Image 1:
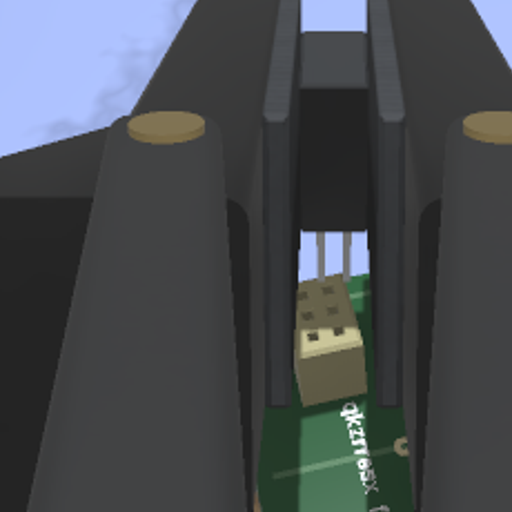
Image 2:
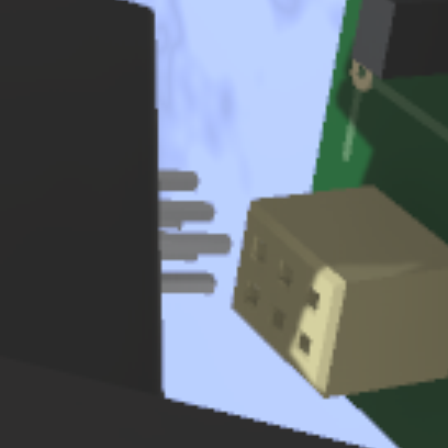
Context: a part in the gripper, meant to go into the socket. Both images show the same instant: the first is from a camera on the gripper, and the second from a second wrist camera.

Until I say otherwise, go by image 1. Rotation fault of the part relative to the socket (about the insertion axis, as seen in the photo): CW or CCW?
CW
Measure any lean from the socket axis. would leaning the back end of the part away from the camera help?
no
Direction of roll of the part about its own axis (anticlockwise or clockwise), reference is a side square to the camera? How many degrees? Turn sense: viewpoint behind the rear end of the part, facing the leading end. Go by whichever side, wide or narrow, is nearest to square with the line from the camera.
0°
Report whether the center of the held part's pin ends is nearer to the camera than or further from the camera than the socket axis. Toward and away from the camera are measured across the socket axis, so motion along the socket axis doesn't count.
further
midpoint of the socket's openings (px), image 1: (320, 312)
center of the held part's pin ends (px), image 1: (333, 260)
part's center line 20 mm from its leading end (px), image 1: (333, 98)
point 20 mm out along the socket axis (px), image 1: (305, 174)
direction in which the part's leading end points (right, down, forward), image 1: [0.00, 0.85, 0.53]
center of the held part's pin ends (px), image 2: (203, 231)
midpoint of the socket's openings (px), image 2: (280, 297)
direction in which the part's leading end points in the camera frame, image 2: [0.90, 0.11, 0.42]
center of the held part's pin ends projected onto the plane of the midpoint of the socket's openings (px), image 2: (253, 225)
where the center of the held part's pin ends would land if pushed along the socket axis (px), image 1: (335, 280)
